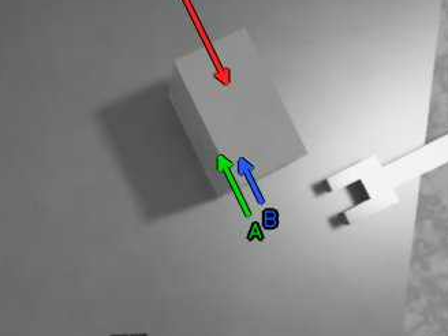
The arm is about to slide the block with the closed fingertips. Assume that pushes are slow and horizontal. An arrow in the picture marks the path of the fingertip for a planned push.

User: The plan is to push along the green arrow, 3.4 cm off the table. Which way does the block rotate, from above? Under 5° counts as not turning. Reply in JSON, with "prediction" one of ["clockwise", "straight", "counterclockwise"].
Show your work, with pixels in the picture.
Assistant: The push goes from (248, 214) to (220, 157).
In the picture, it goes mostly up.
The center of mass is at (230, 121).
The push's line passes left of the center of mass.
Pushing up, left of the center of mass, turns it clockwise.
Answer: {"prediction": "clockwise"}
